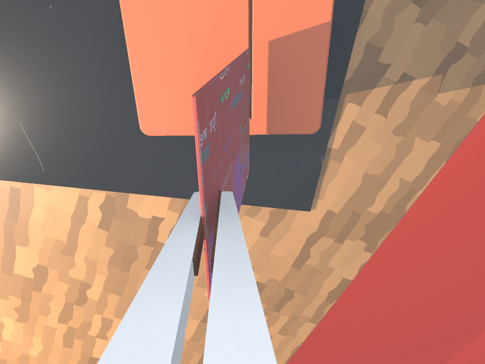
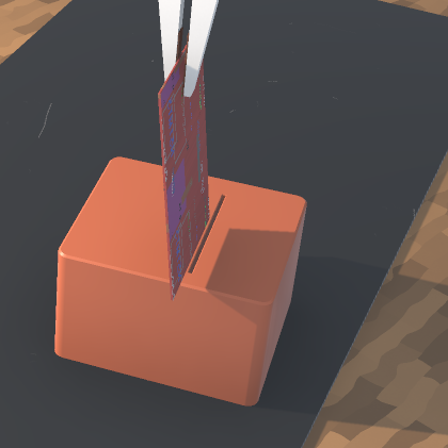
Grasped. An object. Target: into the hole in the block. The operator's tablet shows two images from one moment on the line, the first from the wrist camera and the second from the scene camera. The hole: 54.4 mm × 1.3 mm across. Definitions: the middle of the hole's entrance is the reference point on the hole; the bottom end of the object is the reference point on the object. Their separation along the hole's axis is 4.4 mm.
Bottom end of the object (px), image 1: [248, 114]
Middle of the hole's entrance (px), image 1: [250, 55]
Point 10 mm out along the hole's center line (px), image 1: [251, 58]
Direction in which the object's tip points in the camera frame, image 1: [0.12, -0.46, 0.88]
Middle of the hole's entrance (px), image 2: [208, 232]
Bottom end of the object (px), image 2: [191, 257]
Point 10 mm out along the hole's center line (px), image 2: [210, 211]
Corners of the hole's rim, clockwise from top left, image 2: [222, 195], [225, 196], [192, 271], [189, 270]
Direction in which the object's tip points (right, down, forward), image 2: [0.10, 0.85, 0.52]
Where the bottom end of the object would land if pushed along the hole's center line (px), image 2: [190, 266]
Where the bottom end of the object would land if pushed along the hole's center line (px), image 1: [248, 111]
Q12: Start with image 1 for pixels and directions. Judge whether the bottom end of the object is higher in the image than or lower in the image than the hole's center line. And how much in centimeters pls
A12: 2.40 cm lower
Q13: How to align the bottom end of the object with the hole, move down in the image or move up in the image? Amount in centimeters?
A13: 2.40 cm up
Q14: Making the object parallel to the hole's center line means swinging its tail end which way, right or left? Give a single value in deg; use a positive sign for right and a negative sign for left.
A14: +8
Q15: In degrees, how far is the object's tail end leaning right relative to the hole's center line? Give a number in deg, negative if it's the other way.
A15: -8
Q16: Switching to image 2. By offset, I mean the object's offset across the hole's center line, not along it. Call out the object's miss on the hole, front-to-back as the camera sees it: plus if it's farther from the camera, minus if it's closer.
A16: -23.4 mm
